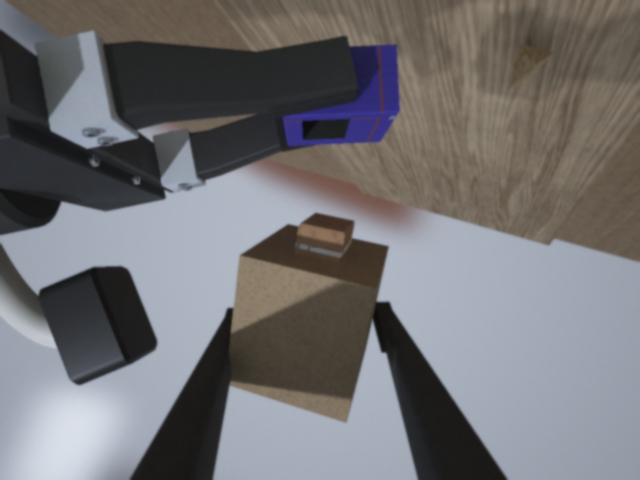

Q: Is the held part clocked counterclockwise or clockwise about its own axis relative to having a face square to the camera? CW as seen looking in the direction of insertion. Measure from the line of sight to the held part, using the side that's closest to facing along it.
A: Counterclockwise
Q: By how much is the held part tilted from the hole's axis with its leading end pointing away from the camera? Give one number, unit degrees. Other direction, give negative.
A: -18
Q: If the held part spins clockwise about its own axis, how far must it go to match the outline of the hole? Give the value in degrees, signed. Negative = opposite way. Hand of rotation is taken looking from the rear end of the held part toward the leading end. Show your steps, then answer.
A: Across its leading end, its midline runs from (308, 217) to (349, 226)
Matched to the hole, that would run from (307, 218) to (349, 224)
So it's rolled about 14° counterclockwise
Final answer: 14
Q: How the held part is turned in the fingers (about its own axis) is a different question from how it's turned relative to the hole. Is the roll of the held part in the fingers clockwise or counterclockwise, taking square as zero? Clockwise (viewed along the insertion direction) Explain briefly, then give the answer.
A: Across its leading end, its midline runs from (308, 217) to (349, 226)
Square in the fingers, that would run from (307, 218) to (349, 224)
So it's rolled about 16° counterclockwise
Final answer: Counterclockwise
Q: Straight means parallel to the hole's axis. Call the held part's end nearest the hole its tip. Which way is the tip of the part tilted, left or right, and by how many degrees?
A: Right, 12 degrees
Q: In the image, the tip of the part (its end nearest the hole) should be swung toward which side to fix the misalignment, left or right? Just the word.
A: left
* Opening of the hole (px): (324, 130)
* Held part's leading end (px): (328, 221)
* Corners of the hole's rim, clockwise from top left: (301, 120), (350, 118), (344, 138), (302, 140)
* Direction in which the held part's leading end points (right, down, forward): [0.15, -0.94, -0.30]
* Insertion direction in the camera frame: [-0.04, -1.00, 0.03]
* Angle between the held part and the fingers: 81 deg
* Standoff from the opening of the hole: 35.0 mm
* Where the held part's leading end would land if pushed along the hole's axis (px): (324, 130)
